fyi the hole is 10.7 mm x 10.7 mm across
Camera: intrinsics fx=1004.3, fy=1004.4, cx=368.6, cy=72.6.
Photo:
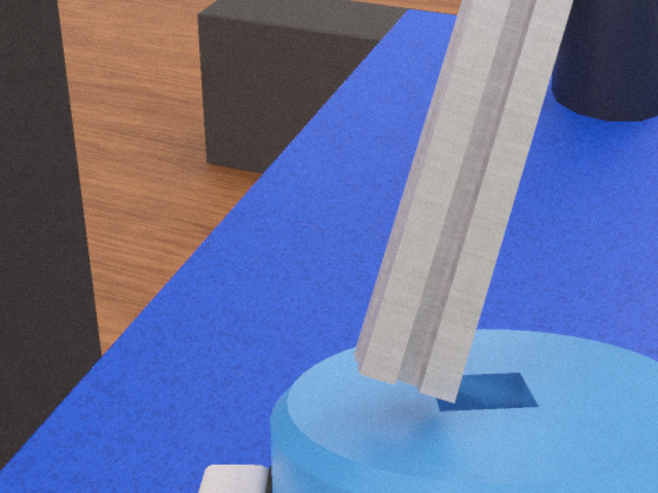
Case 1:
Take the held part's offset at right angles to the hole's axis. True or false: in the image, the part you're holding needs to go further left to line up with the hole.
False

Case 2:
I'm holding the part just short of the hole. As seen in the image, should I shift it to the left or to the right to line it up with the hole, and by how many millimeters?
To the right, 9 mm

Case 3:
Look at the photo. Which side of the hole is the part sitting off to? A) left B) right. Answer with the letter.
A

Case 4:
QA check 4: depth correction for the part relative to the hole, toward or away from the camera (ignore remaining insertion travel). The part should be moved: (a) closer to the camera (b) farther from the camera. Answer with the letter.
b

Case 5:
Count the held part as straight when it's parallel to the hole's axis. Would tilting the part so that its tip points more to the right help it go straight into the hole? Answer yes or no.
yes

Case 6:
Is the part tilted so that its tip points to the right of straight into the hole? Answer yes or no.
no

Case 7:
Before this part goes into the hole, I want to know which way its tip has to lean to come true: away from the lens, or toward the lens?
Away from the lens

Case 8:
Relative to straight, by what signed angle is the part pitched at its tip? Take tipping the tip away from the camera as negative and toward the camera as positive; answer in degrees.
+10°
